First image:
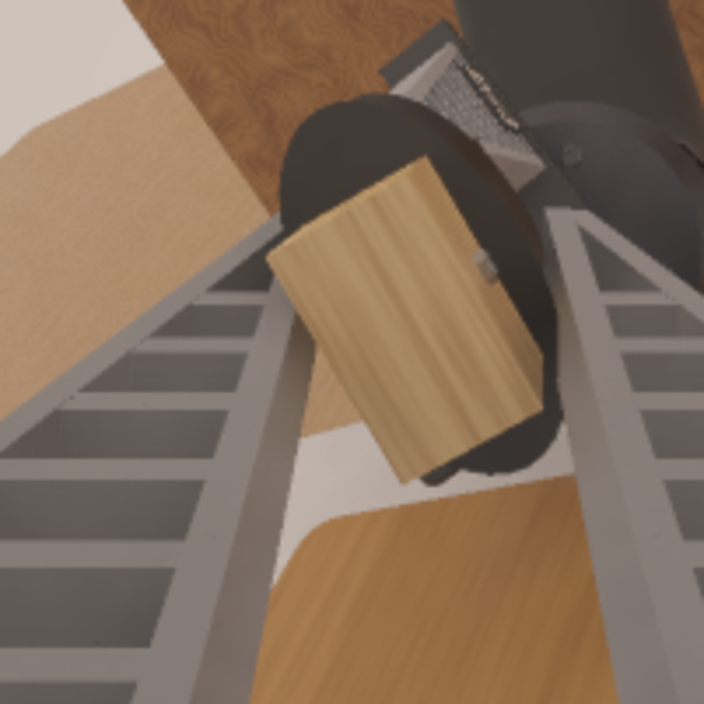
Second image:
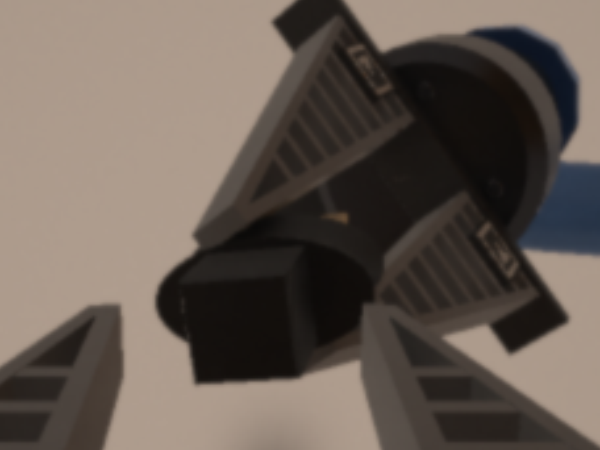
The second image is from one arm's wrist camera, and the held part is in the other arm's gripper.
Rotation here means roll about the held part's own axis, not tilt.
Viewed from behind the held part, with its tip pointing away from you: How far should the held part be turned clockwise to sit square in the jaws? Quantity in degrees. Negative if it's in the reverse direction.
+30
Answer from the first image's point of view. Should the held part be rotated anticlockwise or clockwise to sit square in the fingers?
Clockwise
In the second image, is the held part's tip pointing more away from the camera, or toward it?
Toward
